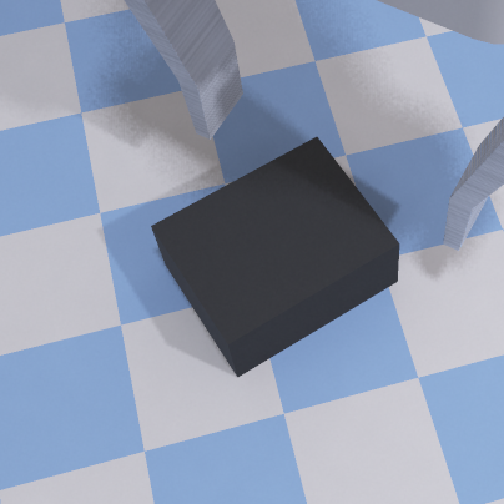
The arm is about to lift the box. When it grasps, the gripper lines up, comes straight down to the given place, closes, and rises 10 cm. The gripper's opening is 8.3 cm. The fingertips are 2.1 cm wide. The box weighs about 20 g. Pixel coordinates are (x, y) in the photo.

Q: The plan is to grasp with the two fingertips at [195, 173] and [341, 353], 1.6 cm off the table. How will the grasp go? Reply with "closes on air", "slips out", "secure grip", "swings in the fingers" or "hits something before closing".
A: secure grip
